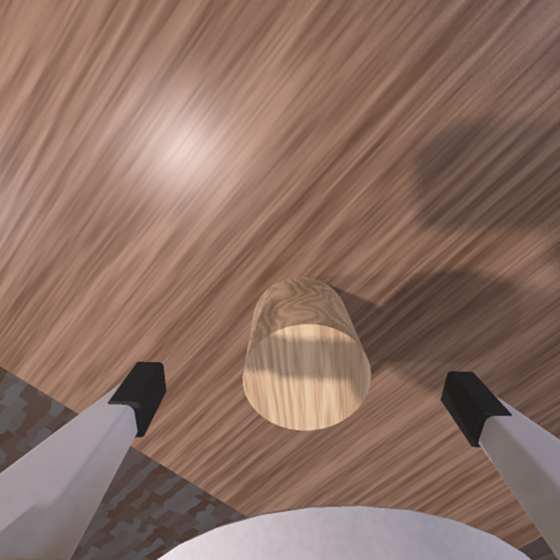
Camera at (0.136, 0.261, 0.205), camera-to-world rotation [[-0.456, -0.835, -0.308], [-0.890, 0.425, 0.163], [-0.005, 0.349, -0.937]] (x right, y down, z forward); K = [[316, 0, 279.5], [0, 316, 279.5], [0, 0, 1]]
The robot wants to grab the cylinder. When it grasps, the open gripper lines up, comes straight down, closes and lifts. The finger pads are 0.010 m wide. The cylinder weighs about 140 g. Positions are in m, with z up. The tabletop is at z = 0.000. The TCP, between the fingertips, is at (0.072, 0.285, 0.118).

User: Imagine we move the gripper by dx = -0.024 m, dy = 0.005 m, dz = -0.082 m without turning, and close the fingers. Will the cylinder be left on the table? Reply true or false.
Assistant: false
